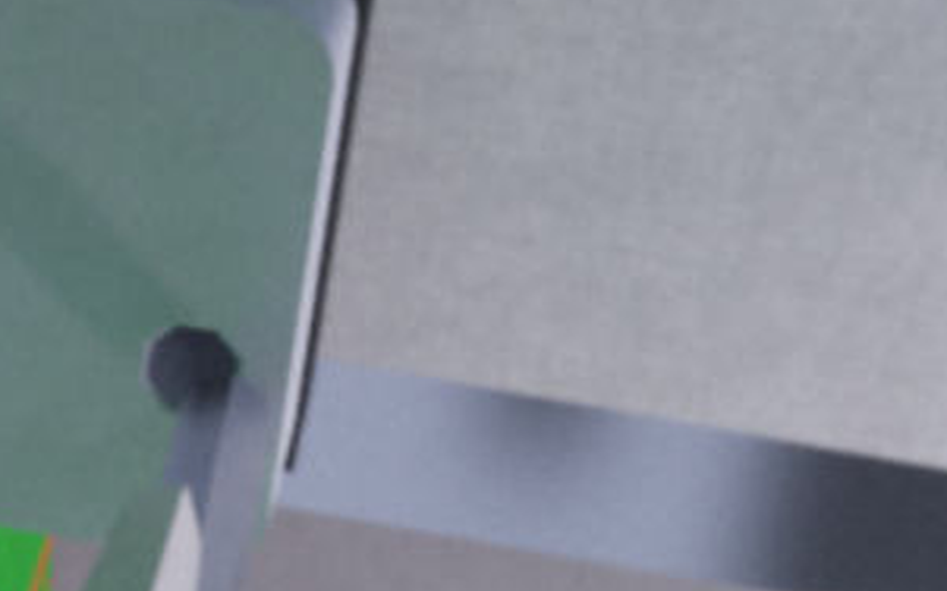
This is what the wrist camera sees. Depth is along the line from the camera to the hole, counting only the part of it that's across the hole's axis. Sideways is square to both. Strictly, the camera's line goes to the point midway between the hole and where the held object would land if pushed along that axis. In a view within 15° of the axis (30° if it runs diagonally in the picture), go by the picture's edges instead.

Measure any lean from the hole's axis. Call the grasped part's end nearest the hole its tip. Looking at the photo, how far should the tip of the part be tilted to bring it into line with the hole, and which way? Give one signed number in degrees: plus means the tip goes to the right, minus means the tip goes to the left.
3°
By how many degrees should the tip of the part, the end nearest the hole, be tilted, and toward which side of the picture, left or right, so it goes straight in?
3° to the right
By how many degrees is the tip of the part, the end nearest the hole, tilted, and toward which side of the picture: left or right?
3° to the left
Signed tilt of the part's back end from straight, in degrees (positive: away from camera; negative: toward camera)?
-2°
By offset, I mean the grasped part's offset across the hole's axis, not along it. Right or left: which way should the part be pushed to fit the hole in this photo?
It should be pushed to the left.
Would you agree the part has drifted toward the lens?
No
